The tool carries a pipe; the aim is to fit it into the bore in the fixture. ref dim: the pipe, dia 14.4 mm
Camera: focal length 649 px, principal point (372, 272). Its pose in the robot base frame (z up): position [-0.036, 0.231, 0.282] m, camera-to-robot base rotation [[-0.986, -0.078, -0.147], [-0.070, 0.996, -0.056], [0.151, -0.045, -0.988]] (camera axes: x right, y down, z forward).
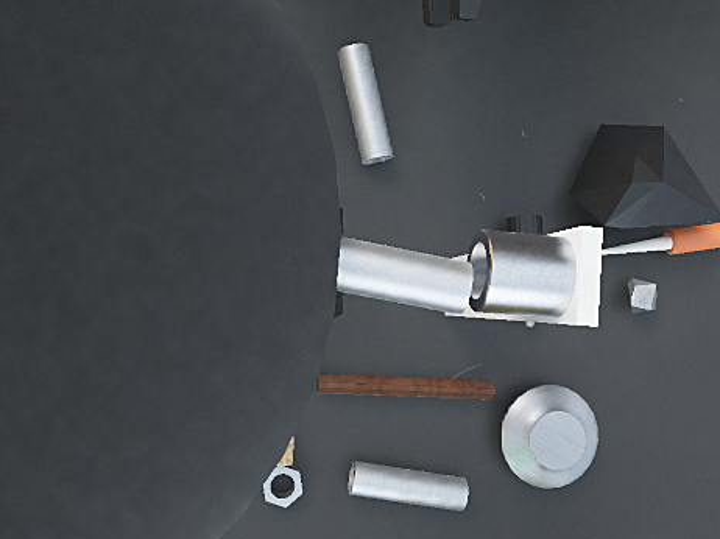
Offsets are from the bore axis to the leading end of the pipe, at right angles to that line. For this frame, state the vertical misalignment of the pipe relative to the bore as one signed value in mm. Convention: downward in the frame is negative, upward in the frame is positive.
-5 mm
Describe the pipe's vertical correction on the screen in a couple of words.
Move it up
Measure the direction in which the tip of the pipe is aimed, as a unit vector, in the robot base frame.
[-0.99, 0.12, 0.03]
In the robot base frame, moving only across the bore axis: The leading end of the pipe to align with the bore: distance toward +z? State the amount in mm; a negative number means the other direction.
-3
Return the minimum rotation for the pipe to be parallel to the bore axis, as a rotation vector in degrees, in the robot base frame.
[0, -1, 7]
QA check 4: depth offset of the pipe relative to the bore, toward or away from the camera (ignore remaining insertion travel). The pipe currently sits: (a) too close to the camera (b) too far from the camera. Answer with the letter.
a
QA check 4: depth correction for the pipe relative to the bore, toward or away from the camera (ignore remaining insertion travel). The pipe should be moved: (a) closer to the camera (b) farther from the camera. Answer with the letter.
b
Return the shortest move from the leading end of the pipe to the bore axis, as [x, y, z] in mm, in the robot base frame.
[0.0, -5.4, -3.3]
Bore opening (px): (477, 270)
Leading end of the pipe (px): (464, 288)
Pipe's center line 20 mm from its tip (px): (393, 274)
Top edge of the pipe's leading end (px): (469, 262)
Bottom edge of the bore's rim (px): (475, 299)
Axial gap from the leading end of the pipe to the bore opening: 4 mm
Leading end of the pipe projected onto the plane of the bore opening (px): (479, 289)
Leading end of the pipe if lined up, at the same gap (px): (462, 269)
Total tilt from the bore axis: 6.8°
